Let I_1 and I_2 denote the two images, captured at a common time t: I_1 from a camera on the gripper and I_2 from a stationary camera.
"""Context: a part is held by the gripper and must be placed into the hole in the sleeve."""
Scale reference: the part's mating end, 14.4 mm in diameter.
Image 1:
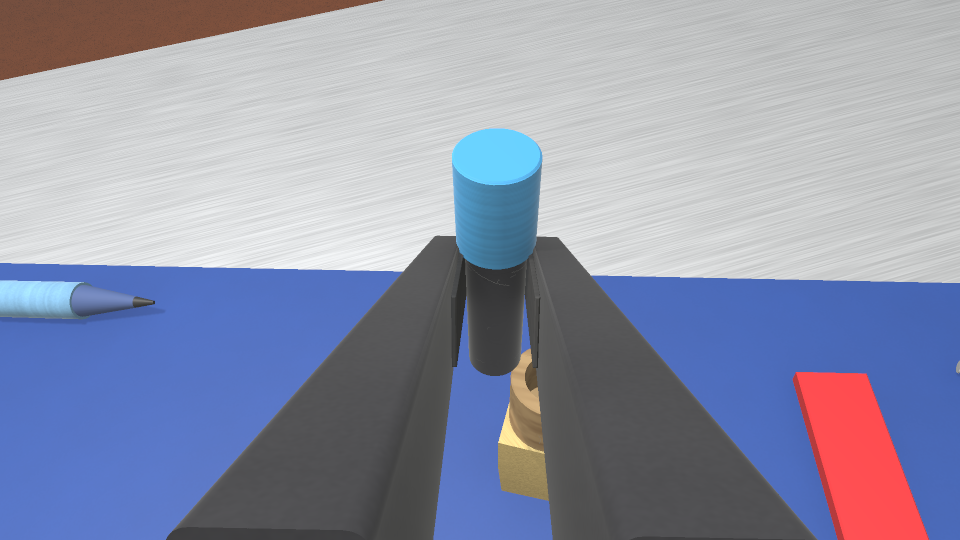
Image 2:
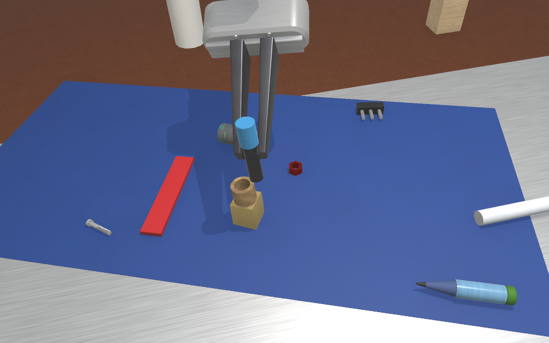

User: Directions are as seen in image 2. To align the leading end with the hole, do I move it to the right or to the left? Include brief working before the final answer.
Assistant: Leading end at (256, 177), hole at (242, 184)
Gap along the axis ≈ 10.4 mm
Pushed straight in, it lands at (258, 184)
Its miss has a component of 15.7 px to the right
Scale that way ≈ 0.98 px/mm
Offset = 15.7 / 0.98 = 16.0 mm
=> Left
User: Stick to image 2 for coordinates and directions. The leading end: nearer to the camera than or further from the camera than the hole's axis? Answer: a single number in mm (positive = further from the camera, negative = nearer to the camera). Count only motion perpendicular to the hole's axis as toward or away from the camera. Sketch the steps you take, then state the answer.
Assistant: Image 2: leading end at (256, 177), hole at (242, 184)
Image 1: leading end at (494, 354), hole at (553, 377)
Let g be the gap along the axis, d the offset away from image 2's camera, and s the offset to the right in image 2
s ≈ 16.0 mm
In image 2 it looks 3.3 mm out along the axis: 0.72 g + 0.69 d - 0.02 s = 3.3
In image 1 it looks 4.0 mm out along the axis: 0.55 g - 0.75 d - 0.37 s = 4.0
Solving: g = 10.4 mm, d = -5.6 mm
=> -5.6
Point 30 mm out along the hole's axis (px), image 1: (562, 313)
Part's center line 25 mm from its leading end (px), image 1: (495, 296)
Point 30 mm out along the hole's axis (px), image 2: (236, 163)
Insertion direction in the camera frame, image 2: [0.12, 0.72, 0.68]
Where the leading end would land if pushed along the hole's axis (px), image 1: (494, 374)
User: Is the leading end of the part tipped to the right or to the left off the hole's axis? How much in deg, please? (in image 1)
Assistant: 0°
